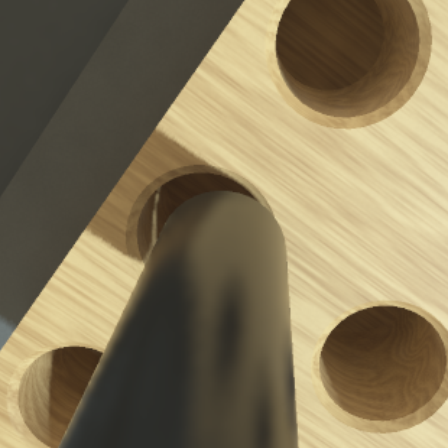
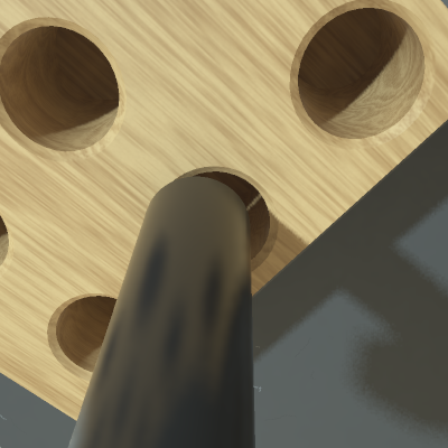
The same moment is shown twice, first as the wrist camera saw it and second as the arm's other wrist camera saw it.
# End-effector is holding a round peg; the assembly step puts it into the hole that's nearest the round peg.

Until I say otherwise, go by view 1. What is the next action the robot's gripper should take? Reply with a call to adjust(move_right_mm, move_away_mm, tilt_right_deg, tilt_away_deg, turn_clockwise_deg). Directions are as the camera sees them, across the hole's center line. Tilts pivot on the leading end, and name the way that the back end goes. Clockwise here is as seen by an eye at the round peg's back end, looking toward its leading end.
adjust(-4.7, -0.3, 0, 0, 0)
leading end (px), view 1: [222, 253]
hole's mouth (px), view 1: [202, 240]
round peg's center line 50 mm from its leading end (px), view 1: [202, 357]
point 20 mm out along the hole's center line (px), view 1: [193, 271]
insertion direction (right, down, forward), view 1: [0.03, -0.31, 0.95]
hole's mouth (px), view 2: [215, 227]
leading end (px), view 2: [197, 227]
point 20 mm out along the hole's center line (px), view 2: [212, 263]
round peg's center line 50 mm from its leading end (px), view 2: [180, 343]
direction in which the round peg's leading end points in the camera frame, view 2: [0.04, -0.54, 0.84]
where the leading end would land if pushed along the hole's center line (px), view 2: [198, 220]
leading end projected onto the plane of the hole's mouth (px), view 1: [223, 247]
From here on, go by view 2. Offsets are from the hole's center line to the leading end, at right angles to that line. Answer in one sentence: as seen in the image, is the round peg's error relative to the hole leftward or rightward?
Its error is leftward.
